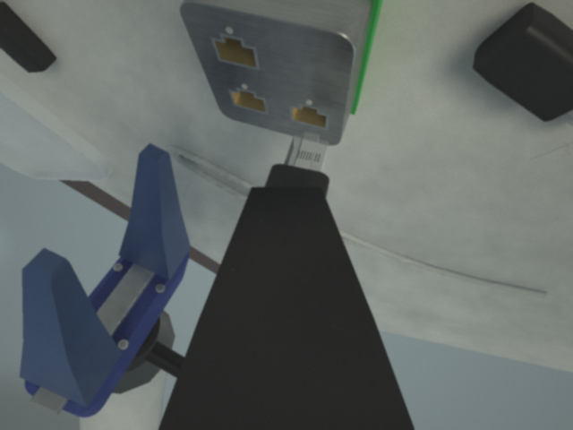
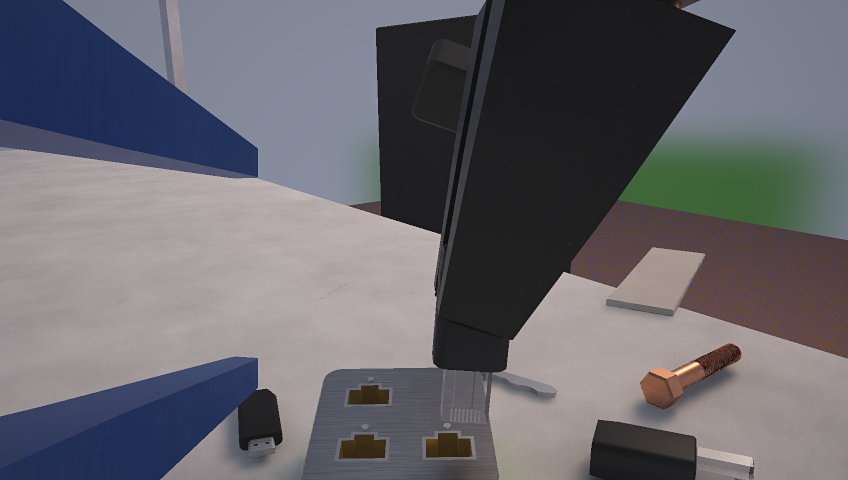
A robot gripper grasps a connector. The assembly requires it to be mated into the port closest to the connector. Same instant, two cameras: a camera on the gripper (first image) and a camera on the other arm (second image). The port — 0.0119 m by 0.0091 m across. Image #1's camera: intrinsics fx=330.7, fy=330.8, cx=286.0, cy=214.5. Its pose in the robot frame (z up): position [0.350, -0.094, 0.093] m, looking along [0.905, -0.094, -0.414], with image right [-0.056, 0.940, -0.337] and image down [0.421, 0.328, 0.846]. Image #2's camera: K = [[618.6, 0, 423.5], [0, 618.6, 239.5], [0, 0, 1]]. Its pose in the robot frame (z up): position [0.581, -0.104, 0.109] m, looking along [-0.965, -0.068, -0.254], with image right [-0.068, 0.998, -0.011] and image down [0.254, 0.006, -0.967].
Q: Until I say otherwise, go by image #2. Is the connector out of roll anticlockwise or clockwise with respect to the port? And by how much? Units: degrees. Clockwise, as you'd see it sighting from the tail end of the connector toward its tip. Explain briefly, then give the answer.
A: Across its tip, its midline runs from [440, 416] to [485, 419]
Matched to the port, that would run from [440, 416] to [485, 419]
So it's rolled about 0°
=> 0°

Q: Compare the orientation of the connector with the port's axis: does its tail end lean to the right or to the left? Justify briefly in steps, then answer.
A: Tip at [463, 417]
20 mm back along its center line: [470, 343]
If it were straight, that would be at [464, 351]
The difference has a component of 5.8 px to the right
At about 4.08 px/mm, that's 5.8 / 4.08 = 1.4 mm
Its tail end leans asin(1.4 / 20) = 4° that way, so its tip points to the left
=> right

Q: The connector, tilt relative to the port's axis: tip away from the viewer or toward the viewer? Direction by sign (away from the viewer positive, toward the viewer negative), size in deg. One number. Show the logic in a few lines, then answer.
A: If it were straight, the connector would be seen about 51° from end-on
It's seen about 64° from end-on
Its tail end leans 64 - 51 = 13° away from the viewer, so its tip points toward the viewer
=> -13

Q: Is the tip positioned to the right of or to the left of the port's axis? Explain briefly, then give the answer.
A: Tip at [463, 417], port at [448, 447]
Gap along the axis ≈ 9.7 mm
Pushed straight in, it lands at [462, 447]
Its miss has a component of 14.1 px to the right
Scale that way ≈ 3.83 px/mm
Offset = 14.1 / 3.83 = 3.7 mm
=> right
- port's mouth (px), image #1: [309, 117]
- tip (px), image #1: [310, 144]
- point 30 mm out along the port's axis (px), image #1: [279, 194]
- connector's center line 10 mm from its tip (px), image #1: [303, 167]
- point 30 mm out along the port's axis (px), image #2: [449, 350]
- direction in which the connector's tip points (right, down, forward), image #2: [-0.07, 0.98, 0.18]
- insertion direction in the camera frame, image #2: [0.01, 0.92, 0.39]
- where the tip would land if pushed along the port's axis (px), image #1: [319, 120]
